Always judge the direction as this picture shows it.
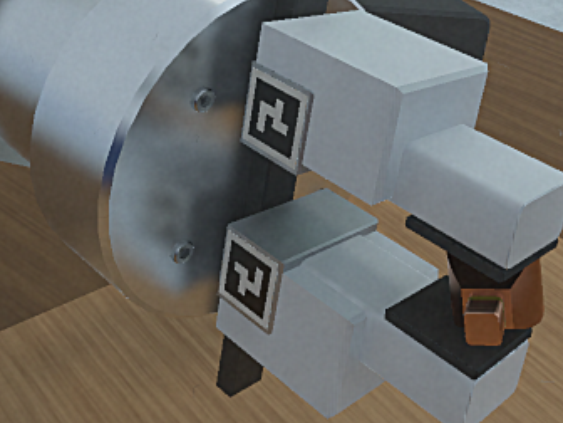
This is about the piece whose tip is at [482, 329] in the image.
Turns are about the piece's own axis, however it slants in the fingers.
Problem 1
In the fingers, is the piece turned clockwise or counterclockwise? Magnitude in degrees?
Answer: Counterclockwise, 18 degrees
